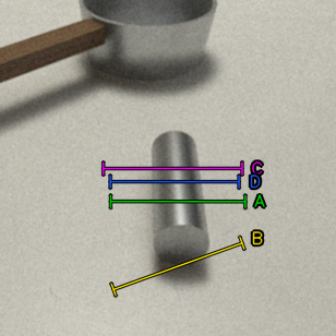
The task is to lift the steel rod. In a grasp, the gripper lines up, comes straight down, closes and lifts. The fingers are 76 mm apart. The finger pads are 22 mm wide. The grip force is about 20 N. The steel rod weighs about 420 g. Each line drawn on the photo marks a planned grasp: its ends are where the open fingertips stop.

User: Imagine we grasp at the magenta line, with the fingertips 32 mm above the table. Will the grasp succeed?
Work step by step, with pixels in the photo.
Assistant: Open fingertips: (103, 168) and (242, 168)
Way in: clear.
Between the pads: nothing. They close 4 mm short of it.
Answer: No
